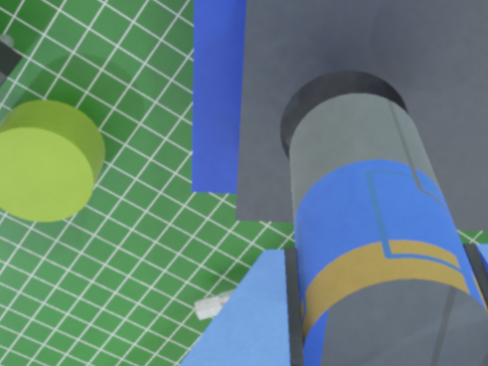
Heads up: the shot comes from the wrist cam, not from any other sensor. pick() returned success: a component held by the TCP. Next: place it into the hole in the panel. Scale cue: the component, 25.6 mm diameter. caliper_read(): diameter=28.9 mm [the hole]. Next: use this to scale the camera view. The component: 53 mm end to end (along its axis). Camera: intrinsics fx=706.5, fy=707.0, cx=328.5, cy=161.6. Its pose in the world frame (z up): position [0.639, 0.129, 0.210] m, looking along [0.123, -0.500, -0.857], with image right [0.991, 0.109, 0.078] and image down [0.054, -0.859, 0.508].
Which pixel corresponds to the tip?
[355, 152]
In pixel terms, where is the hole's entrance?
[345, 130]
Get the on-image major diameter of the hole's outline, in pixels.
130 px
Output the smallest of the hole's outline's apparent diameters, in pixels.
114 px
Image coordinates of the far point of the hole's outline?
[356, 184]
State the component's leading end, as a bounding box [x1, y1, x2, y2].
[289, 93, 419, 206]
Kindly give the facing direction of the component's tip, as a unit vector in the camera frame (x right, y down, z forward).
[-0.08, -0.51, 0.86]
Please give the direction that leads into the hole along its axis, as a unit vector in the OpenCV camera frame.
[-0.08, -0.51, 0.86]
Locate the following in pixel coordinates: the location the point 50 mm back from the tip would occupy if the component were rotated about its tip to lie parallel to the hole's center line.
[395, 336]
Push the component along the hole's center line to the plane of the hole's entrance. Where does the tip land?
[345, 110]
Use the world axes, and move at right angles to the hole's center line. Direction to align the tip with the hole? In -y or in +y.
-y
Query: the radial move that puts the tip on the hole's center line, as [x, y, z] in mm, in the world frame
[0.5, -4.8, 0.0]
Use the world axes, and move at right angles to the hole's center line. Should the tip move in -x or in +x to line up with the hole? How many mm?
0 mm
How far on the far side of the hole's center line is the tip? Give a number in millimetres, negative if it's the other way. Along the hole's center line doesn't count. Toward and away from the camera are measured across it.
-5
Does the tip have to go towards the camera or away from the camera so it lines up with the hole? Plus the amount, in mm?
Away, 5 mm
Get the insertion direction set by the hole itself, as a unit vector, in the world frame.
[0.00, 0.00, -1.00]
